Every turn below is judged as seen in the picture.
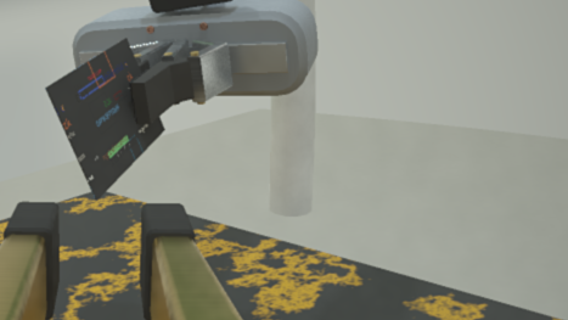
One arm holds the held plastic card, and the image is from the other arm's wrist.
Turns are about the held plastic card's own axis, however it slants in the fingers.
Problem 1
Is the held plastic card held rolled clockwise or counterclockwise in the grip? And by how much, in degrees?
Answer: Counterclockwise, 15 degrees

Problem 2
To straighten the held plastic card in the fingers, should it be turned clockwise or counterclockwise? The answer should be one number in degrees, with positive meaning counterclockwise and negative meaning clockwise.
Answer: -15
